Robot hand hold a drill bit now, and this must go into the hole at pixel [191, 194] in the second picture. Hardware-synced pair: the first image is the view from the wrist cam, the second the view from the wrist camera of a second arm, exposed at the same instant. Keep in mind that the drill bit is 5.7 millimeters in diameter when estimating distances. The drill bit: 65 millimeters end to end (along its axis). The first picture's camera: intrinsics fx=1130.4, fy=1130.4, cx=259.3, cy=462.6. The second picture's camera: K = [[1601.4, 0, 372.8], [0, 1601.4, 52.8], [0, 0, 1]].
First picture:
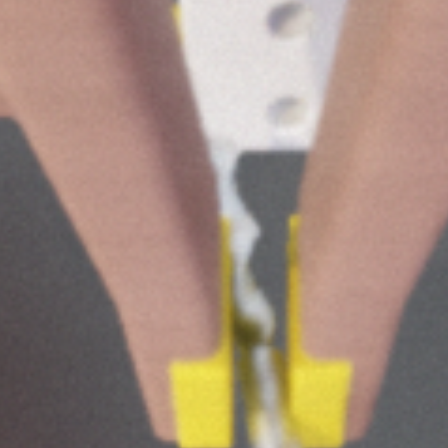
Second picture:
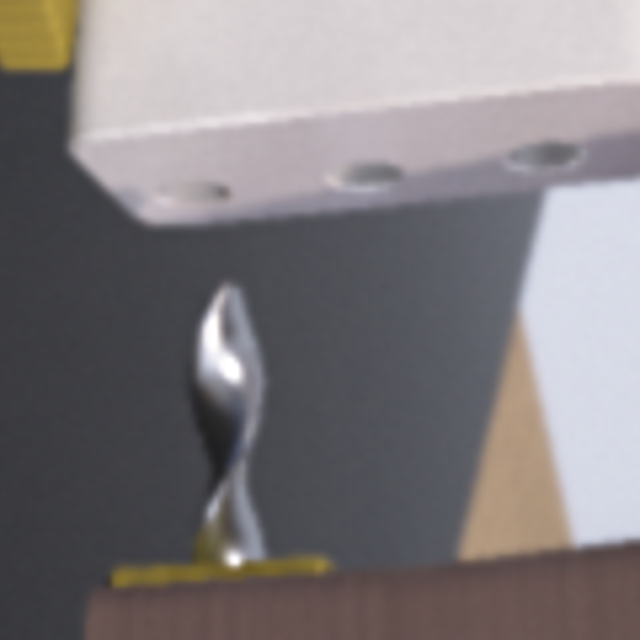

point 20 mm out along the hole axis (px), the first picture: [290, 217]
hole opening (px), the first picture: [288, 114]
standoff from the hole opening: 12.3 mm
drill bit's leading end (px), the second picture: [224, 291]
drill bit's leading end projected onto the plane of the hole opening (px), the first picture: [219, 80]
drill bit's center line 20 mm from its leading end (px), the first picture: [240, 256]
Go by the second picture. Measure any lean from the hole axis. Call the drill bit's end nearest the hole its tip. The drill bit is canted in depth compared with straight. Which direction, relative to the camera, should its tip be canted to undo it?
Away from the camera
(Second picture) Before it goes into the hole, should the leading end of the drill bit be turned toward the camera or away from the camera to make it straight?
away
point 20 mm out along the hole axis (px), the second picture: [185, 423]
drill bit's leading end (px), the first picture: [218, 142]
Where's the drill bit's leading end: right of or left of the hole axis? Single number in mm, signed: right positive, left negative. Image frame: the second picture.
2.9
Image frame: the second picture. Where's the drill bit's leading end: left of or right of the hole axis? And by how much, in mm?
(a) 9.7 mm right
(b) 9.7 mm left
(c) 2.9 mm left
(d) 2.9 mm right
d
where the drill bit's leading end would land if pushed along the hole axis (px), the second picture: [227, 146]
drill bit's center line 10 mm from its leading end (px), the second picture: [226, 423]
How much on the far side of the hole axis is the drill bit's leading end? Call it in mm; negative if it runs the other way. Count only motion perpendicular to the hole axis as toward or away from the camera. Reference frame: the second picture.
-11.2
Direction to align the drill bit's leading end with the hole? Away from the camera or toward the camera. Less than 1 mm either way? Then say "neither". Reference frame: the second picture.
away
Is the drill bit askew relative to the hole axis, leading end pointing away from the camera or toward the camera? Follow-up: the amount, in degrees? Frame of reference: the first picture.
1.0 degrees toward
